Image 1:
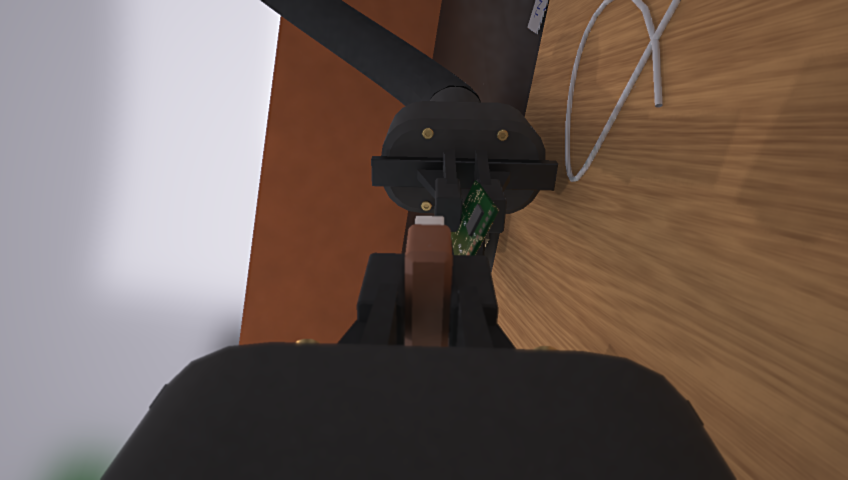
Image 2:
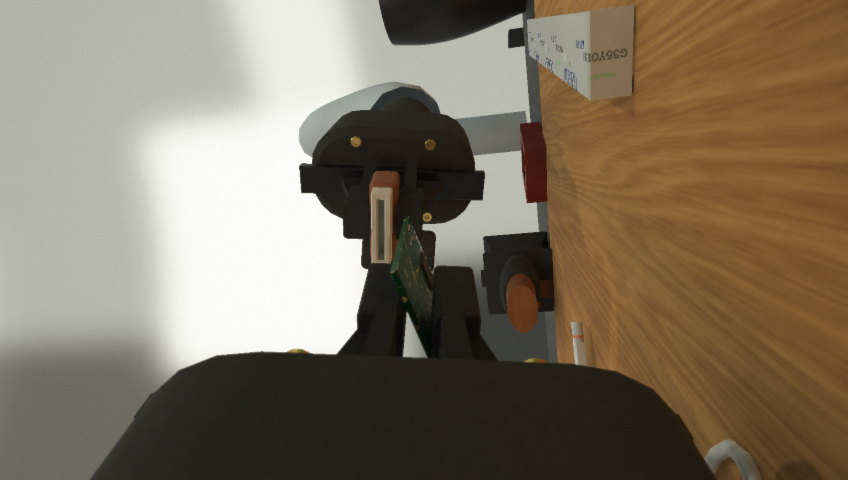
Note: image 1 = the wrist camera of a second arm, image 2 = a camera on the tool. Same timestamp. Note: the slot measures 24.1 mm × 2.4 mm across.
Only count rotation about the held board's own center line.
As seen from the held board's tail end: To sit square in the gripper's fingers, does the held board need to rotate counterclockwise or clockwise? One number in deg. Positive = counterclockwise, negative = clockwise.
-24
